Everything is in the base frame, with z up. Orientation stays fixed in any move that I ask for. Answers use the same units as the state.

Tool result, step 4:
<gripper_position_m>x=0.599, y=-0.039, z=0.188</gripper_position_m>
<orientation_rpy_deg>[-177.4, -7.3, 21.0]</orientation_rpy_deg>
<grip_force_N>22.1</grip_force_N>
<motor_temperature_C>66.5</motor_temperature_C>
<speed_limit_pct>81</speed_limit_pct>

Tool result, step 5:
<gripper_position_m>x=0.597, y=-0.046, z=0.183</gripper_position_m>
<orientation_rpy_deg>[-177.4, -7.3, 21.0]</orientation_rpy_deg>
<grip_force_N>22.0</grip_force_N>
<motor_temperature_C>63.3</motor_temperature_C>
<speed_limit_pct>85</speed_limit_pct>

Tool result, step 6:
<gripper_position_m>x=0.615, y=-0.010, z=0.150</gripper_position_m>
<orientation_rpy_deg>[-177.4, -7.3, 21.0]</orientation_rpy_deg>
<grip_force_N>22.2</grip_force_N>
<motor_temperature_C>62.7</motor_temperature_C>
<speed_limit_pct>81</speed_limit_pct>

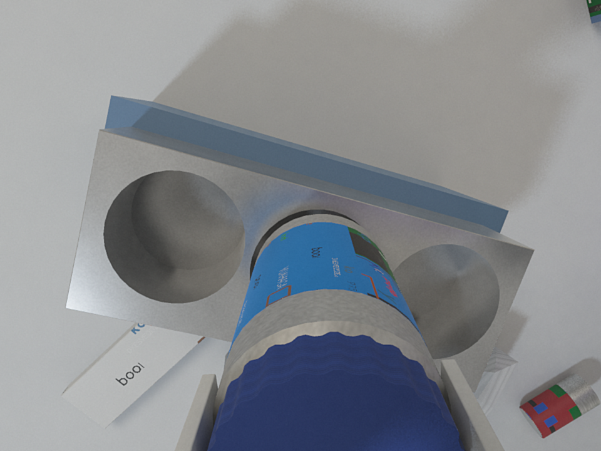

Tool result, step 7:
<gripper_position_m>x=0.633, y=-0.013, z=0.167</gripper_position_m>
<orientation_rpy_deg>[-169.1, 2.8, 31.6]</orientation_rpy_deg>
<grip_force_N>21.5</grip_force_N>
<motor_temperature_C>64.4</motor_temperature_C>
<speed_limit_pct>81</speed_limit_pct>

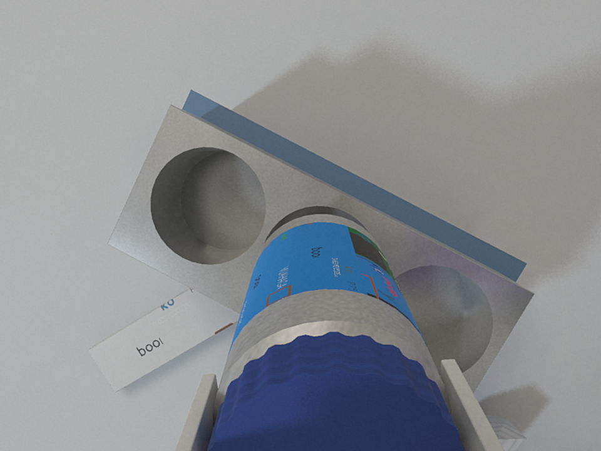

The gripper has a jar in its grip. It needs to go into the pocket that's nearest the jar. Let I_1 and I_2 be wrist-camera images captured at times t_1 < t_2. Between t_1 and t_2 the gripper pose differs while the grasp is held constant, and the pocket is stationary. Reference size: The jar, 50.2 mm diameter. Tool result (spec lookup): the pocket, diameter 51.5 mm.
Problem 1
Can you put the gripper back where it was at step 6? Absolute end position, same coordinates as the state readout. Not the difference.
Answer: x=0.615, y=-0.010, z=0.150
